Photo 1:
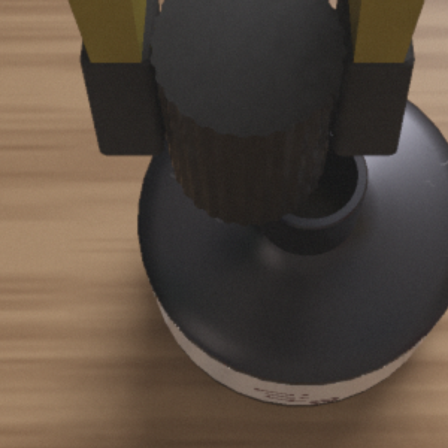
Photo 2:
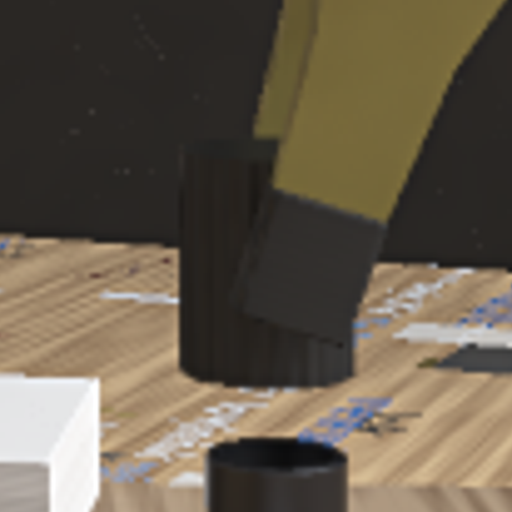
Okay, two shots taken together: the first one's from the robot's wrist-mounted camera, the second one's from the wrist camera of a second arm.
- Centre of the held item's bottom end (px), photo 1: [248, 152]
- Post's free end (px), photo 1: [311, 174]
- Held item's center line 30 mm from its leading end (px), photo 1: [248, 52]
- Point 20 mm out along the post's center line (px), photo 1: [319, 120]
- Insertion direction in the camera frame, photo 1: [0.00, 0.20, 0.98]
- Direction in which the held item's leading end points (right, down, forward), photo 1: [-0.01, 0.20, 0.98]
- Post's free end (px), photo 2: [275, 453]
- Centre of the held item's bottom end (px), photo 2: [267, 370]
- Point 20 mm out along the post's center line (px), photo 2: [275, 308]
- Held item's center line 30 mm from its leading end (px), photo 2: [266, 158]
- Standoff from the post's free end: 9 mm
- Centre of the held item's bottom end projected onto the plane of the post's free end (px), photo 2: [267, 434]
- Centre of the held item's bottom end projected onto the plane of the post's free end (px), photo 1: [248, 175]

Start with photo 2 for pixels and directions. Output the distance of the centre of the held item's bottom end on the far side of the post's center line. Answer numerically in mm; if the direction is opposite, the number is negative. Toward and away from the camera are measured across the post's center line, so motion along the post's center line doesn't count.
10

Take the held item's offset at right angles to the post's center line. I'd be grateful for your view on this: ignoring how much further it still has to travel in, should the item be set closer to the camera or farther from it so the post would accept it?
closer

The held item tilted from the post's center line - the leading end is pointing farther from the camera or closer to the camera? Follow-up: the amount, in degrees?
0°

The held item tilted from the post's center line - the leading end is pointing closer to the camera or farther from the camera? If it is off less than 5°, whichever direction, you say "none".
none

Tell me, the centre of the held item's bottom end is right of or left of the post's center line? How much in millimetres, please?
Left, 1 mm

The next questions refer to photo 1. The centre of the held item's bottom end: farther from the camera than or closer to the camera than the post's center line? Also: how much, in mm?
Closer, 1 mm

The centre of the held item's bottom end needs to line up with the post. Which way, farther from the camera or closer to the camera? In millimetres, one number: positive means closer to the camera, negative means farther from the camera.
-1
